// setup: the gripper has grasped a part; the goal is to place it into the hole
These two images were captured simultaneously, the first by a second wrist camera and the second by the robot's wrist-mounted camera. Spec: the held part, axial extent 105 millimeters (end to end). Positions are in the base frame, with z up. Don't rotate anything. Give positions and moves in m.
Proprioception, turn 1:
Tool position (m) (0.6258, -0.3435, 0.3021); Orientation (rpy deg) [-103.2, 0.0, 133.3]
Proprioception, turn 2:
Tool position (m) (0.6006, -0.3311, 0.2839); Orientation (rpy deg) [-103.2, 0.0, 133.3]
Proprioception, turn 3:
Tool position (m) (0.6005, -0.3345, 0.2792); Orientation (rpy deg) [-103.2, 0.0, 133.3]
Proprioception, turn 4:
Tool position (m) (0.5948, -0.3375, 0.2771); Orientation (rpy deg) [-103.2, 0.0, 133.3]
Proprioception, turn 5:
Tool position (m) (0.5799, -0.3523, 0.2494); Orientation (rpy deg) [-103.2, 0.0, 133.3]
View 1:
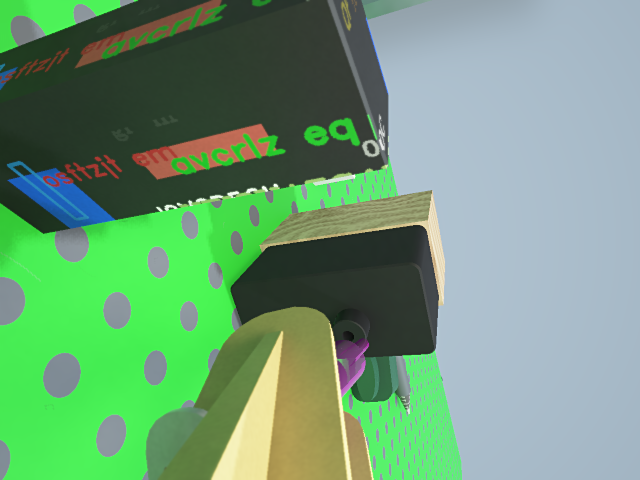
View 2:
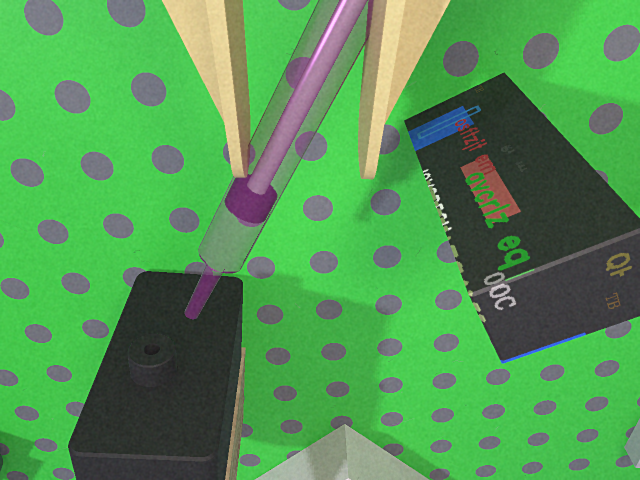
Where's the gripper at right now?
(0.5799, -0.3523, 0.2494)
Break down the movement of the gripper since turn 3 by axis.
(-0.0206, -0.0178, -0.0298)
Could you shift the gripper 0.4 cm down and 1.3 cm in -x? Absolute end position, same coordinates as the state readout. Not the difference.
(0.5669, -0.3523, 0.2454)
